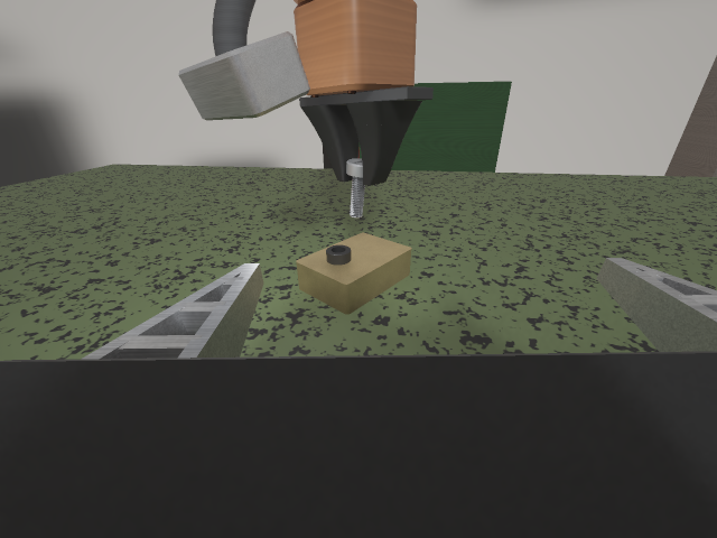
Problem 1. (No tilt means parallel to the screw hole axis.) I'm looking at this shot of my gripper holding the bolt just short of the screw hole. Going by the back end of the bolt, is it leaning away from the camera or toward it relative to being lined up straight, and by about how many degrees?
Toward the camera, 5°
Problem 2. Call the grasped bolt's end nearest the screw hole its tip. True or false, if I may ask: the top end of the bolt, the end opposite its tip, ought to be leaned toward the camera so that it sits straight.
False
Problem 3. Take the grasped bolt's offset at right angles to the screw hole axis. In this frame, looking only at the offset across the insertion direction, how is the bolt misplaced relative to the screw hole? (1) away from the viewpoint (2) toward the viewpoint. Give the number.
1
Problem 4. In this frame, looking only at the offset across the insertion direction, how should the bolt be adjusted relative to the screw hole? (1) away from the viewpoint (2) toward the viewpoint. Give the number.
2
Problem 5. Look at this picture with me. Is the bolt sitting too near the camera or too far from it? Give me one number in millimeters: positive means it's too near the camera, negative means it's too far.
-10.7 mm
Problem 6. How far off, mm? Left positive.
-14.0 mm
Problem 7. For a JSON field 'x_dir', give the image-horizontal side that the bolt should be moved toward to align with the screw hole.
left
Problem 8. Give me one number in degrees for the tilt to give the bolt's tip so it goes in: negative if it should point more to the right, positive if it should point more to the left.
-5°
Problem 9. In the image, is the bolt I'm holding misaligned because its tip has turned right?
No
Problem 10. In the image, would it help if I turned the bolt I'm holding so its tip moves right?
Yes
